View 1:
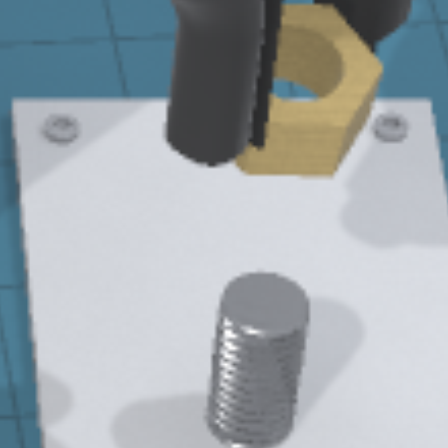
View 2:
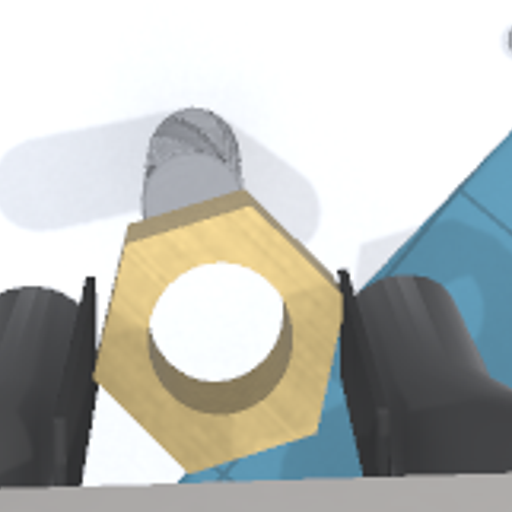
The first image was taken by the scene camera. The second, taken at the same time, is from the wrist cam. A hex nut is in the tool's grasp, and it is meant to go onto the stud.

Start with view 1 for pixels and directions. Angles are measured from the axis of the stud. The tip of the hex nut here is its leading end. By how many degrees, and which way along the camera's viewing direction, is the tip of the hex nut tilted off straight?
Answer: 5° away from the camera
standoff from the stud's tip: 28.9 mm
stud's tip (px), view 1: (265, 301)
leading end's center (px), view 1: (280, 117)
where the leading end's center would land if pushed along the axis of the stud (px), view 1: (254, 311)
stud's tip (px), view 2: (192, 202)
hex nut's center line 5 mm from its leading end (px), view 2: (218, 326)
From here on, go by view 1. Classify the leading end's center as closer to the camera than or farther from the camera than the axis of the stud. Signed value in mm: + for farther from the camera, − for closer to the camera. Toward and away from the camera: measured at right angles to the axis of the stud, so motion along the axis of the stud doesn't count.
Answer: -1.6
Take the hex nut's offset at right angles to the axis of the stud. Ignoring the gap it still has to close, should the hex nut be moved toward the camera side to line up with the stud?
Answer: No
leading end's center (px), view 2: (215, 310)
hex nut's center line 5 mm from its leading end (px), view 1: (288, 85)
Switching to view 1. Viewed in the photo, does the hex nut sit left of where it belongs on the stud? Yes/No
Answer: Yes
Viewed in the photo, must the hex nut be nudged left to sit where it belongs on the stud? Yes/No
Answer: No
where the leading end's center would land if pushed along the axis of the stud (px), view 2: (213, 202)
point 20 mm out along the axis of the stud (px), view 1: (284, 169)
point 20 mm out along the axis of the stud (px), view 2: (190, 272)
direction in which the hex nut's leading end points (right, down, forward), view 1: [-0.15, 0.58, 0.80]
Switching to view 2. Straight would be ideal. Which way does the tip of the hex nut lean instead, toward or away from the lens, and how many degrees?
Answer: Away from the lens, 7°
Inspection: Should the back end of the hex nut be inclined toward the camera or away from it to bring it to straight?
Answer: The back end should be inclined 7° away from the camera.
